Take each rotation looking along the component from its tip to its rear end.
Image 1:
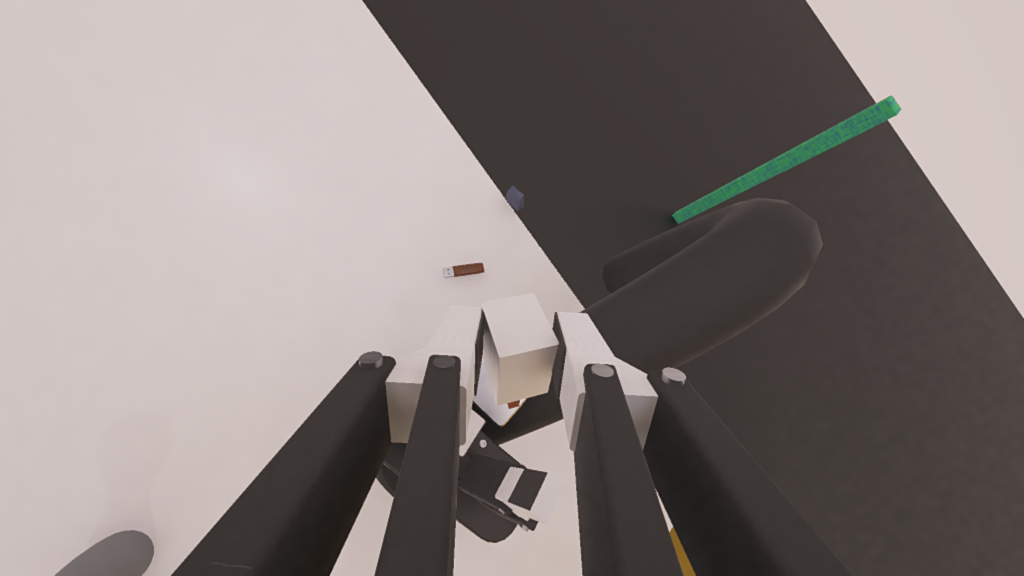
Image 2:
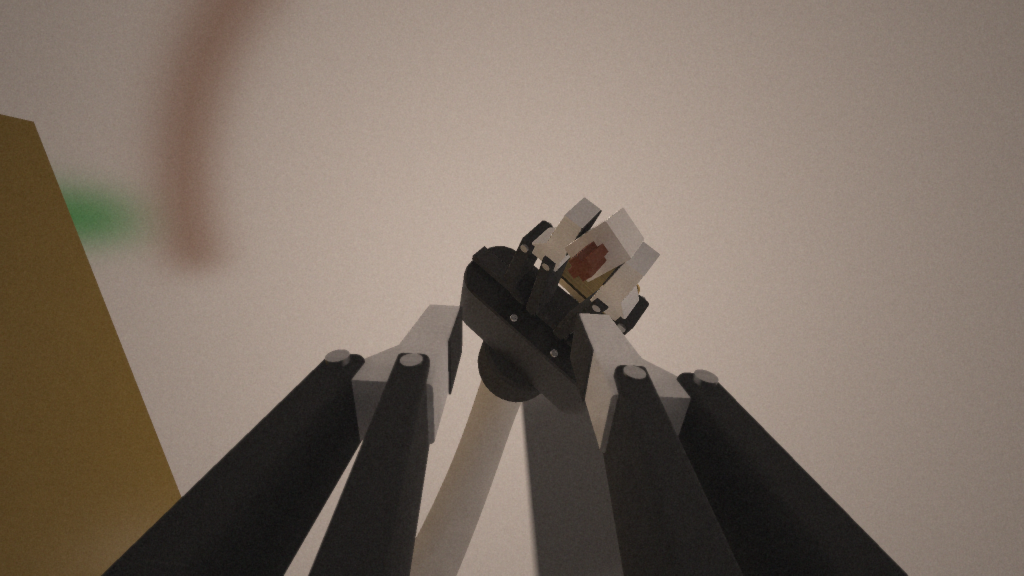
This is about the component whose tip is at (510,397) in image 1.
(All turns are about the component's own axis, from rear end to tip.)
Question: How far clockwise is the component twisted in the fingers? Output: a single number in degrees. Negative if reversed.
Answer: 19
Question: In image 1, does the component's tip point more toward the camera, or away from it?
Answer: away
